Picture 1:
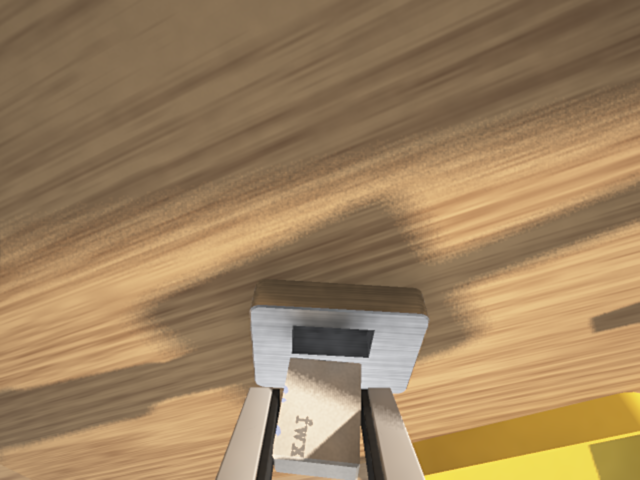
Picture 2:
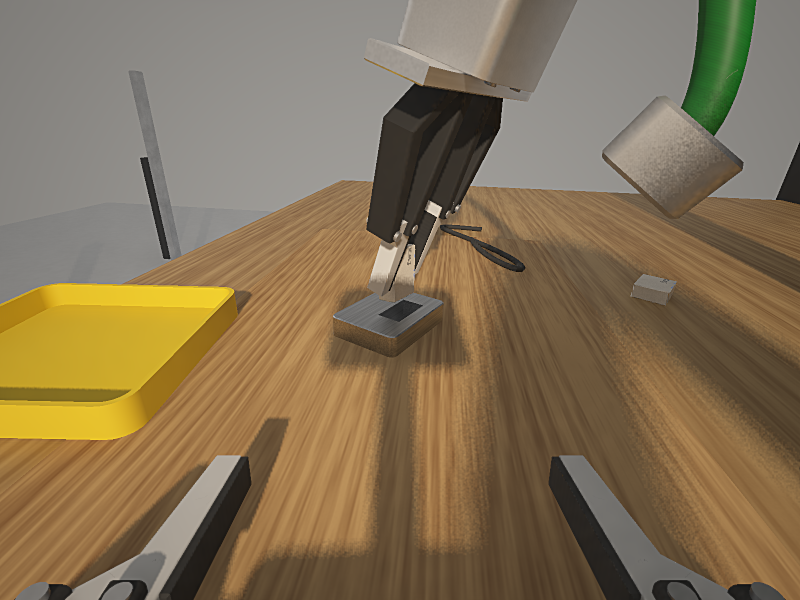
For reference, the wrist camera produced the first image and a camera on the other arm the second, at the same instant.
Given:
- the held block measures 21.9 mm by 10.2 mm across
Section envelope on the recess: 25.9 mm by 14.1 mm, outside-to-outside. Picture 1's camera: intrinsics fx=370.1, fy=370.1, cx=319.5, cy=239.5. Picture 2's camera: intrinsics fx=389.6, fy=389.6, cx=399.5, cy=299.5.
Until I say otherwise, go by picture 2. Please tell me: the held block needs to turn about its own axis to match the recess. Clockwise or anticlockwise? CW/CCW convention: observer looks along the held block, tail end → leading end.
Clockwise

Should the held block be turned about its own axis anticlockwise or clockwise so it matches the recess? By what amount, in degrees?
Clockwise, 3.5°

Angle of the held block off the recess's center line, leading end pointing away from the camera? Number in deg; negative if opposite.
-5.7

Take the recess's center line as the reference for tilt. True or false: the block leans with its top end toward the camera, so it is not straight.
False

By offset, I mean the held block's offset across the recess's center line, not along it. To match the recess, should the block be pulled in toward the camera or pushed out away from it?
Pulled in

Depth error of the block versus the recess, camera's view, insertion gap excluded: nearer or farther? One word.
farther

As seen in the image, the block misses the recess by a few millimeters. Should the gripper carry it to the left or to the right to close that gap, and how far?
To the right, 2.7 mm

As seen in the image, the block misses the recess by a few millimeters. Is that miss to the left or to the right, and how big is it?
To the left, 2.7 mm
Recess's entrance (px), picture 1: (331, 342)
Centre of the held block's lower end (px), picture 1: (325, 368)
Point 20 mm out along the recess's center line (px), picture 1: (332, 400)
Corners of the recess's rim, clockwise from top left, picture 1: (292, 325), (374, 330), (368, 358), (291, 353)
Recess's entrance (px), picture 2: (401, 310)
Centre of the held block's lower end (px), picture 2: (396, 296)
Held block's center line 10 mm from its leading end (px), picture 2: (397, 279)
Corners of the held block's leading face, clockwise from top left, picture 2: (380, 299), (399, 290), (412, 293), (394, 302)
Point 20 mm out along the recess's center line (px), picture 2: (402, 277)
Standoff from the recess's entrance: 6.7 mm
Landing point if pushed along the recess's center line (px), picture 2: (396, 307)
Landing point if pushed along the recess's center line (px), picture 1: (325, 350)

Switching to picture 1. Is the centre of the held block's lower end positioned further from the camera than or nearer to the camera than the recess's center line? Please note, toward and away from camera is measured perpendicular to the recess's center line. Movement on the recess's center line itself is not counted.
Further
